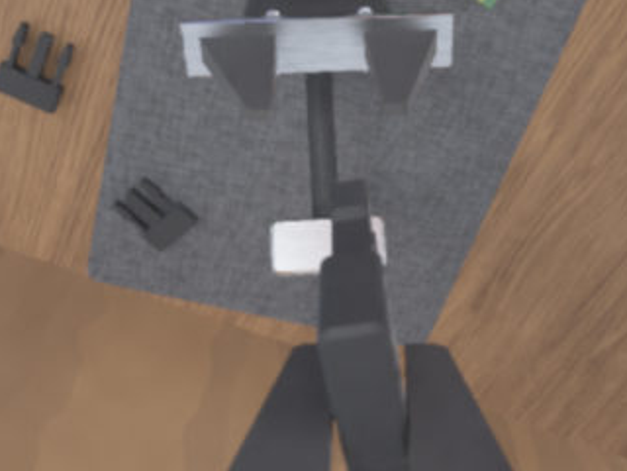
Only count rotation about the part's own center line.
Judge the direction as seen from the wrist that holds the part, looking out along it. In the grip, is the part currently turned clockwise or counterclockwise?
Counterclockwise

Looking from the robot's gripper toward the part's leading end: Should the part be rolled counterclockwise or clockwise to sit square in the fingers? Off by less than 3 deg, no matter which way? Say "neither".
Clockwise

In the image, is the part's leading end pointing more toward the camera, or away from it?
Away

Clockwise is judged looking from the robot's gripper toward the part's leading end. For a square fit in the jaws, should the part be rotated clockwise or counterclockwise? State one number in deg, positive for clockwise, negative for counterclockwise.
8
